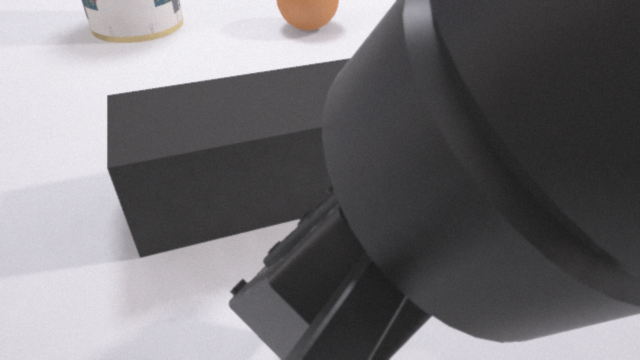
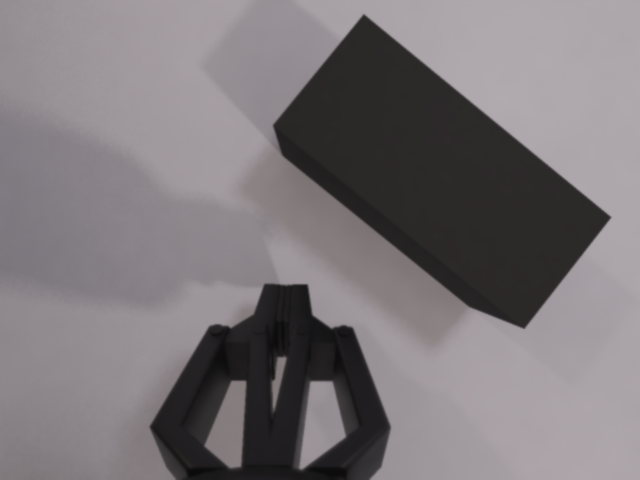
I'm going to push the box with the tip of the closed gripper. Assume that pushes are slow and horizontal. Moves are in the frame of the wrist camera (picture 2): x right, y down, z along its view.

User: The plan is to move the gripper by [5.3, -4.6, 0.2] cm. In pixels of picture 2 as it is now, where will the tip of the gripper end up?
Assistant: [406, 199]

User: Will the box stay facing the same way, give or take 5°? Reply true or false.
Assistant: true
